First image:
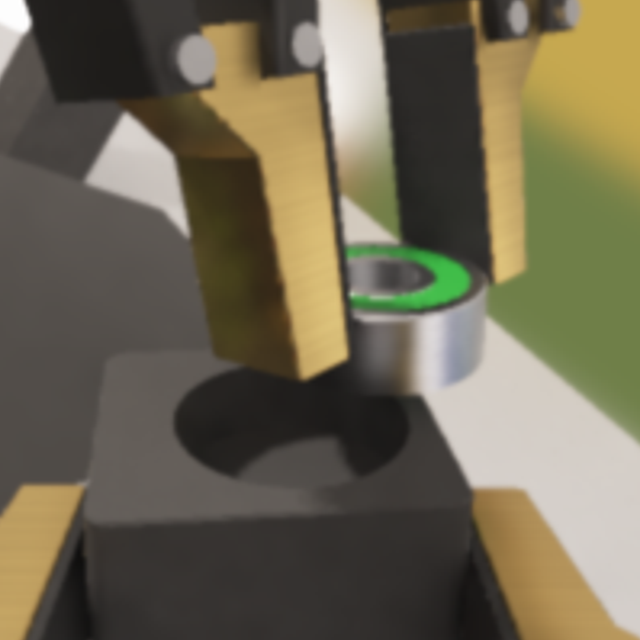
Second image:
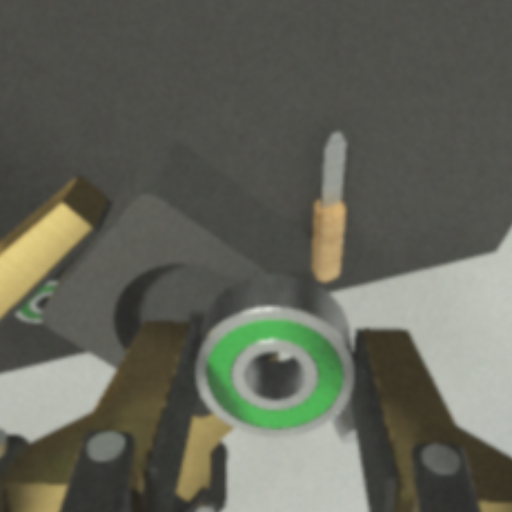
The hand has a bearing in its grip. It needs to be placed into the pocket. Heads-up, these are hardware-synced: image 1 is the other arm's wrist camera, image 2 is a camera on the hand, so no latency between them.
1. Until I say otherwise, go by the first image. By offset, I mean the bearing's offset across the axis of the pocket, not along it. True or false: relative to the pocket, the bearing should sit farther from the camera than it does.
False
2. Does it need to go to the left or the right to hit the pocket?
left
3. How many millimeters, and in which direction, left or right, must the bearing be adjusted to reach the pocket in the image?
10.9 mm, left
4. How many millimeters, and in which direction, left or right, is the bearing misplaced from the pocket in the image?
10.9 mm, right
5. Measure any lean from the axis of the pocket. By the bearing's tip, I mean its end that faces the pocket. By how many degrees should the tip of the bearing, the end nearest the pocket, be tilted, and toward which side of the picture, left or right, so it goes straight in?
2° to the left
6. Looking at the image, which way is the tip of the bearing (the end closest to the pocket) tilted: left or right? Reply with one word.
right
